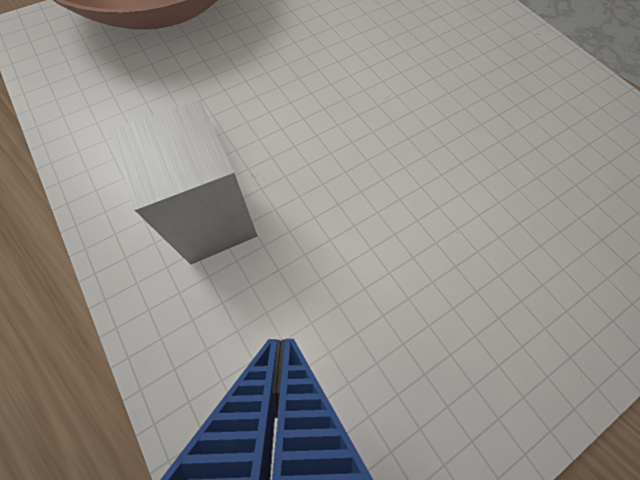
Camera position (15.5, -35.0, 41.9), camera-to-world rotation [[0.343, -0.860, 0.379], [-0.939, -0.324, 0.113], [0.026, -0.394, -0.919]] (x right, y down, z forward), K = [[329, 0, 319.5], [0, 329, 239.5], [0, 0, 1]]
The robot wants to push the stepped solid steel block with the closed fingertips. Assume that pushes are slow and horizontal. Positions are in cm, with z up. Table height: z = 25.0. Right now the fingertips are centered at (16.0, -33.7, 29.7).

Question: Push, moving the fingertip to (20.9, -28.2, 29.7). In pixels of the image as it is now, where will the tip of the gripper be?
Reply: (208, 192)

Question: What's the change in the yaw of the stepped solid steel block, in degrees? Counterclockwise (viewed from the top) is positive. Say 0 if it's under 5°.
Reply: 0

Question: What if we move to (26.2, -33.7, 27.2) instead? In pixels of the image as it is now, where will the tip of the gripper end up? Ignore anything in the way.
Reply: (358, 168)

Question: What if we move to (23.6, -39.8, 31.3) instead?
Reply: (509, 205)
